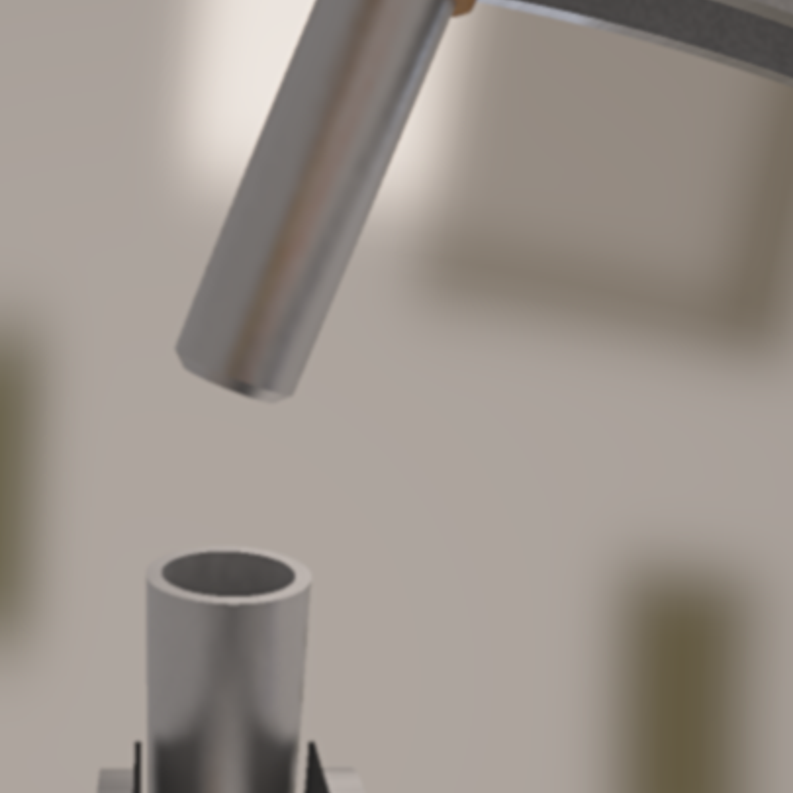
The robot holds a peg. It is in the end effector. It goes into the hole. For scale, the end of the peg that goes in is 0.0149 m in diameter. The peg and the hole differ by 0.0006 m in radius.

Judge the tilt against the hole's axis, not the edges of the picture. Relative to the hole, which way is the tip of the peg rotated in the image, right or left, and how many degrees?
Left, 20 degrees
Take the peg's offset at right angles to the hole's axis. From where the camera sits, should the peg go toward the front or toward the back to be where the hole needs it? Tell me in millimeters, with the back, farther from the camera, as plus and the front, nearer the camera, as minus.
-5 mm
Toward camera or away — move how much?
5 mm toward the camera.
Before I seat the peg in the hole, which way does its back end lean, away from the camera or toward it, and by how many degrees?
Away from the camera, by 2 degrees.
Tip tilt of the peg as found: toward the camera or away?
As found, the tip is tilted 2° toward the camera.
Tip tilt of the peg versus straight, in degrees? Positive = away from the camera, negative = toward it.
-2°
